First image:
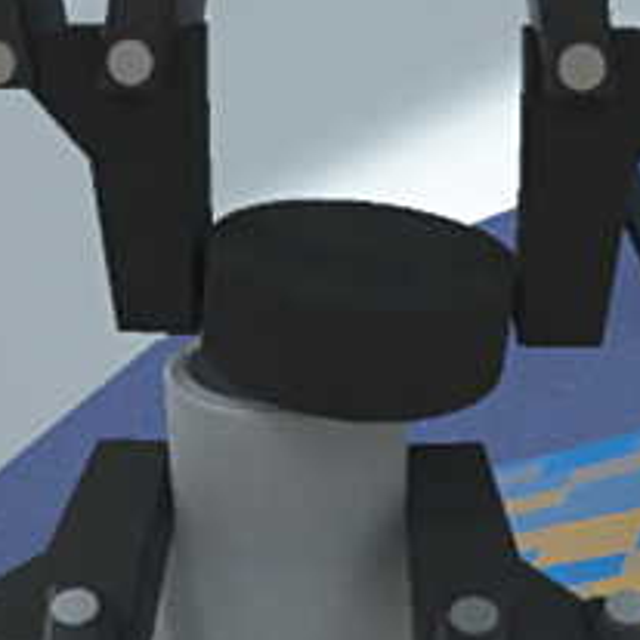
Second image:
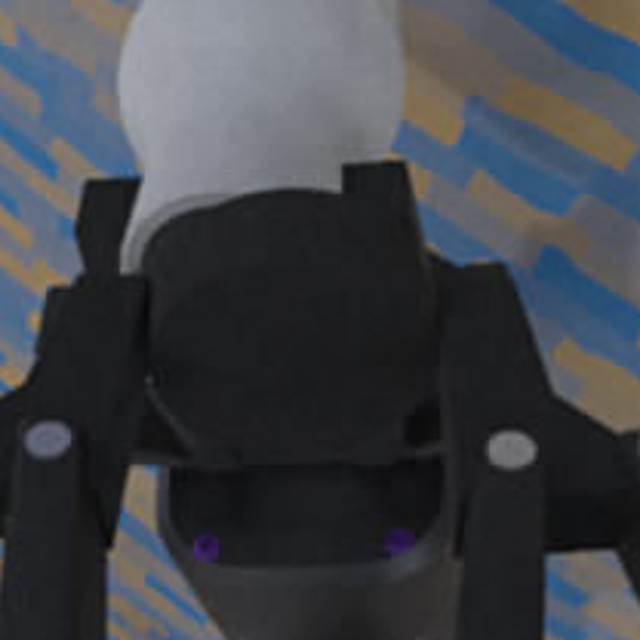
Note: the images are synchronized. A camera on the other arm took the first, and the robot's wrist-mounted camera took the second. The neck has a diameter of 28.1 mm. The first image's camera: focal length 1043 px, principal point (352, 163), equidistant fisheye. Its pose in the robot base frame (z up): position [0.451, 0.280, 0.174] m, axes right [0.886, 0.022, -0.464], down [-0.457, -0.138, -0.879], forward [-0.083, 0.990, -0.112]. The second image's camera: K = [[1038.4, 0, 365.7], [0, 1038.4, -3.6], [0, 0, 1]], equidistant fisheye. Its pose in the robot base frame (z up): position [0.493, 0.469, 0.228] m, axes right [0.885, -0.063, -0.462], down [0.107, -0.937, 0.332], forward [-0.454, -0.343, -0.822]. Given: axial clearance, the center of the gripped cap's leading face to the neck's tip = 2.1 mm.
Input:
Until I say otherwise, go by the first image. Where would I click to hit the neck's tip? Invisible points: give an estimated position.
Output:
(286, 361)
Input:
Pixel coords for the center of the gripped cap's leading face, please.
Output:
(352, 349)
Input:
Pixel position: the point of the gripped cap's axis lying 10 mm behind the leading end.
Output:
(361, 267)
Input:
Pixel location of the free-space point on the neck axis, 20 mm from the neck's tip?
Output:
(282, 193)
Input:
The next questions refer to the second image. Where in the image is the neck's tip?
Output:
(229, 278)
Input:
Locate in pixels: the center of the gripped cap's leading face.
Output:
(289, 293)
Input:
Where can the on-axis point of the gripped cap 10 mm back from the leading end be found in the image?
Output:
(294, 351)
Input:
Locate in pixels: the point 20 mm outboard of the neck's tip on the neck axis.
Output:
(212, 391)
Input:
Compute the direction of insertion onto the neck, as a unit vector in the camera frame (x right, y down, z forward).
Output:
[-0.01, -0.41, 0.91]
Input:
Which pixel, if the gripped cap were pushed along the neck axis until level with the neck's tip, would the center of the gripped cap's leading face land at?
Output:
(290, 283)
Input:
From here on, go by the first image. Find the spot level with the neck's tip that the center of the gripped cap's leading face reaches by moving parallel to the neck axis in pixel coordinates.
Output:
(352, 366)
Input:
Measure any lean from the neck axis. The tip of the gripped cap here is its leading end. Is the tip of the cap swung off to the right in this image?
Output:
No.
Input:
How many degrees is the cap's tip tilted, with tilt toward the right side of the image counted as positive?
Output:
-6°
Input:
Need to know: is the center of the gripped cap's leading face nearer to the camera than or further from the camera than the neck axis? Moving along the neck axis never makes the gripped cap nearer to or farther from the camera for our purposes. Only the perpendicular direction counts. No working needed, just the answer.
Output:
nearer
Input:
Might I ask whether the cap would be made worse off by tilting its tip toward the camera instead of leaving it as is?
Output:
No
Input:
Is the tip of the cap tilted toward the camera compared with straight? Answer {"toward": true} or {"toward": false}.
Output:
{"toward": false}
